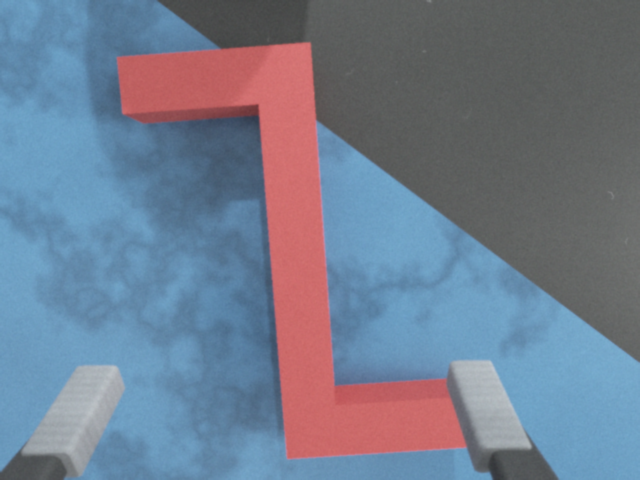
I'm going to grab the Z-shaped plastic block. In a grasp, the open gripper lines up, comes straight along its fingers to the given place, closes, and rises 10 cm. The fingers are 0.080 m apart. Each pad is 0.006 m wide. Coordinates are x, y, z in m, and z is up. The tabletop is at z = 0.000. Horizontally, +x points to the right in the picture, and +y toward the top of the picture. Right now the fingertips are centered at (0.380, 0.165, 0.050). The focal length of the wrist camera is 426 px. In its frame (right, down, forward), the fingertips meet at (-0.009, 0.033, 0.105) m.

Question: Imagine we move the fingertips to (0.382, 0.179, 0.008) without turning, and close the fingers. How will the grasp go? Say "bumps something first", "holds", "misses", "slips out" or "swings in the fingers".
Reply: holds
